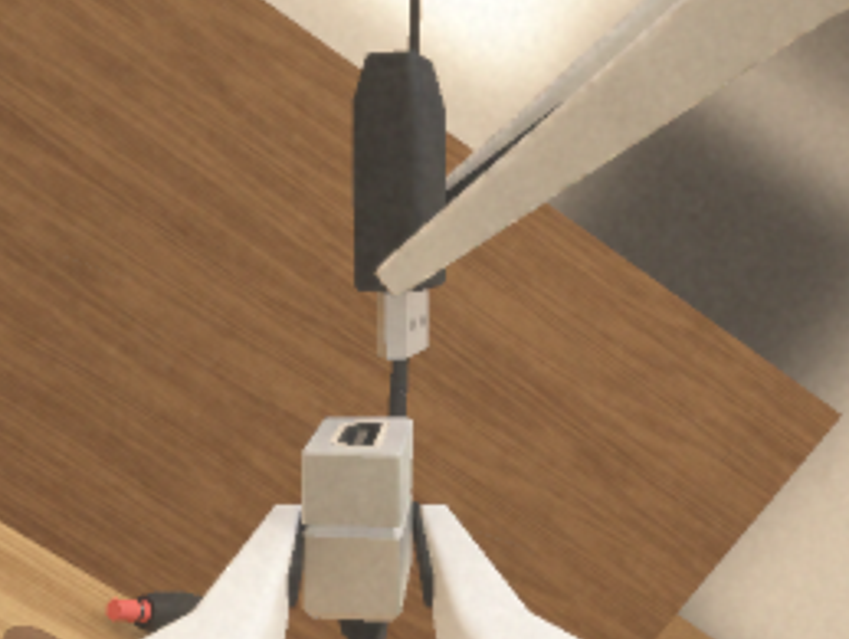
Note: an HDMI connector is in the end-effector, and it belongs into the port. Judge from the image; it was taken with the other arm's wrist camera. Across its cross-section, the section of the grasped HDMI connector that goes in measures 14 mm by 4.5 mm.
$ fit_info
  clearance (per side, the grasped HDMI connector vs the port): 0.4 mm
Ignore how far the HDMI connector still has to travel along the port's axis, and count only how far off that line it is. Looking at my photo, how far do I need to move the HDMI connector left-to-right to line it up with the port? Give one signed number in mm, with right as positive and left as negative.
-5.8 mm

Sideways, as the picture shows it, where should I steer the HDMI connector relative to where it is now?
Further left
